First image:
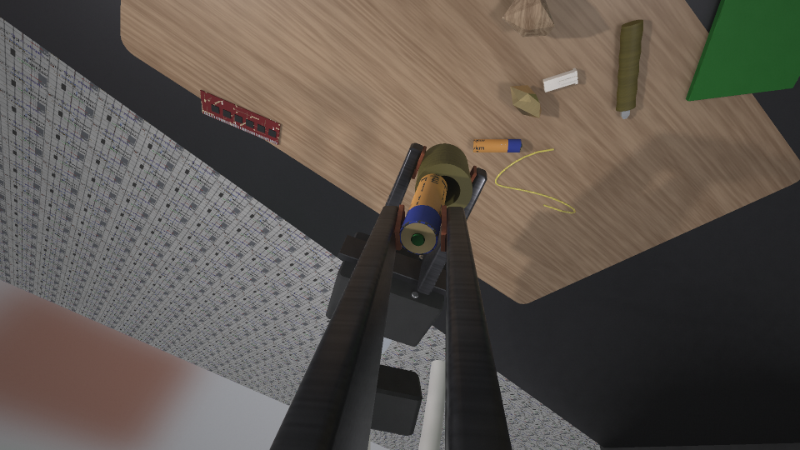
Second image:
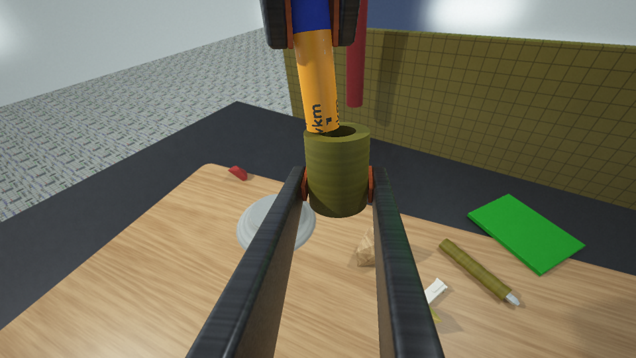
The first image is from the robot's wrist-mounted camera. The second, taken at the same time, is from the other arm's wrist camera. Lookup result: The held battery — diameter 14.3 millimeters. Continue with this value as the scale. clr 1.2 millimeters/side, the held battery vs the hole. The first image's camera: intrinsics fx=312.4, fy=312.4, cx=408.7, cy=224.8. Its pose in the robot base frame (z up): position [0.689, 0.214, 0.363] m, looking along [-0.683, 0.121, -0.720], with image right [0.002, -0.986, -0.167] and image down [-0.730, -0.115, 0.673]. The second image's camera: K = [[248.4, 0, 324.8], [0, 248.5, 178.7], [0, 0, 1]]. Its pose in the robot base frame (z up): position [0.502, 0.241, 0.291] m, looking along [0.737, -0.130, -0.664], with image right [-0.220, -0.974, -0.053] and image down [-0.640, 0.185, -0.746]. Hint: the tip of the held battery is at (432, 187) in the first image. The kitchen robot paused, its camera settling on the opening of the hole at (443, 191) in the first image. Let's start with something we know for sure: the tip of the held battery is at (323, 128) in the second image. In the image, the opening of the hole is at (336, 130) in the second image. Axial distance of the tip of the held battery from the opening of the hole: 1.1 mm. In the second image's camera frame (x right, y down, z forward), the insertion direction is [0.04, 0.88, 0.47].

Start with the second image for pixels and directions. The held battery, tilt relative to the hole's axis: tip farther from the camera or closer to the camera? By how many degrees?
0°

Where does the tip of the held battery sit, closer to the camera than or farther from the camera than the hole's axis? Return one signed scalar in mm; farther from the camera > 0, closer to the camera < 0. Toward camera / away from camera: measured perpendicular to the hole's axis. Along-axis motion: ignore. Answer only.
1

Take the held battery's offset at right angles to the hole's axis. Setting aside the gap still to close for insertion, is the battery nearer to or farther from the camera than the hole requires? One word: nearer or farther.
farther

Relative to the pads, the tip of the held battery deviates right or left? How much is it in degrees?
Right, 4°
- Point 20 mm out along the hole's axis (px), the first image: (443, 209)
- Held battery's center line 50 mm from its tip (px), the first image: (418, 238)
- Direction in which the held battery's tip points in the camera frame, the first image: [0.17, -0.48, 0.86]
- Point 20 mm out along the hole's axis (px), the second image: (335, 81)
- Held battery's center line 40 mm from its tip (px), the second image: (310, 20)
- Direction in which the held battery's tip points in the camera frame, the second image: [0.11, 0.88, 0.47]
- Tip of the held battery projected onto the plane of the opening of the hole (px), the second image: (323, 130)
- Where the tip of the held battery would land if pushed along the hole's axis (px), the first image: (432, 186)

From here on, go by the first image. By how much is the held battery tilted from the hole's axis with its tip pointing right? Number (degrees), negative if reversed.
4

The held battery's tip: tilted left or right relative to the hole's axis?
Right
